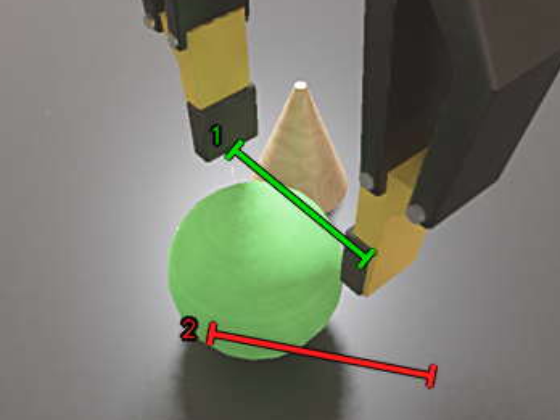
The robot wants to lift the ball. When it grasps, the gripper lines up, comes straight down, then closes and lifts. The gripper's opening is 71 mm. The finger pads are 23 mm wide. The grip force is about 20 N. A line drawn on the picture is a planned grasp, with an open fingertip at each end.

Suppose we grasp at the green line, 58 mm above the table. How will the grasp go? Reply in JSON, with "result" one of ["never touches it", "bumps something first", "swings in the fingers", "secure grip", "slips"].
{"result": "slips"}
